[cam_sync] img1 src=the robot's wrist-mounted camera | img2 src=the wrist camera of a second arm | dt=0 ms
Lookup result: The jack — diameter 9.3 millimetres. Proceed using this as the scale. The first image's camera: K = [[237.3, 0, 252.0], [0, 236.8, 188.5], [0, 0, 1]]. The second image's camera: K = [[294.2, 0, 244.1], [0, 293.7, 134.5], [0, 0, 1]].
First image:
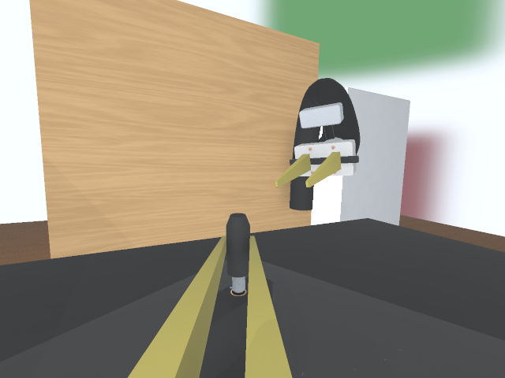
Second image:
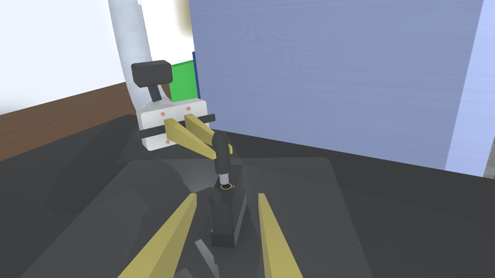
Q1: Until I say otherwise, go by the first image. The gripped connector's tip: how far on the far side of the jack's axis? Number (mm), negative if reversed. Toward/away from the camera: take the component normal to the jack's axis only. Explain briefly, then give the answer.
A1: The first image: tip at (238, 290), jack at (238, 291)
The second image: tip at (224, 183), jack at (226, 186)
Let g be the gap along the axis, d the offset away from the first image's camera, and s the offset to the right in the first image
s ≈ 0.2 mm
In the first image it looks 0.8 mm out along the axis: 0.87 g + 0.5 d = 0.8
In the second image it looks 3.1 mm out along the axis: 0.84 g - 0.47 d - 0.26 s = 3.1
Solving: g = 2.4 mm, d = -2.5 mm
Final answer: -2.5
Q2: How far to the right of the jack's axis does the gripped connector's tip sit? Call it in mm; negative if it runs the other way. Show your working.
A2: Tip at (238, 290), jack at (238, 291)
Gap along the axis ≈ 2.3 mm
Pushed straight in, it lands at (238, 293)
Its miss has a component of 0.3 px right
Scale that way ≈ 1.46 px/mm
Offset = 0.3 / 1.46 = 0.2 mm
Final answer: 0.2
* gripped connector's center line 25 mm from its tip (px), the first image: (238, 256)
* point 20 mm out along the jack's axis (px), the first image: (238, 264)
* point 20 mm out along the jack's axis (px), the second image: (224, 168)
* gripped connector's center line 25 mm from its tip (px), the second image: (222, 160)
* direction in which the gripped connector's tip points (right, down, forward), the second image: [0.08, 0.94, 0.33]
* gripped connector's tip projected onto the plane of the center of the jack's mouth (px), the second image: (224, 185)
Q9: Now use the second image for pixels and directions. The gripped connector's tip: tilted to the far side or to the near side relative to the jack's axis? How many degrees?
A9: 3° to the near side
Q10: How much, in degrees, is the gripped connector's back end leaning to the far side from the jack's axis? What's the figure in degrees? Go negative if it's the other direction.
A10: 3
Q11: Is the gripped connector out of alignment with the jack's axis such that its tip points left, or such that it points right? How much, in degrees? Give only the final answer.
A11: 0°
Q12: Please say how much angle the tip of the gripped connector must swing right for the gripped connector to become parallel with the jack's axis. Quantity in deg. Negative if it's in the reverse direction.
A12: 0
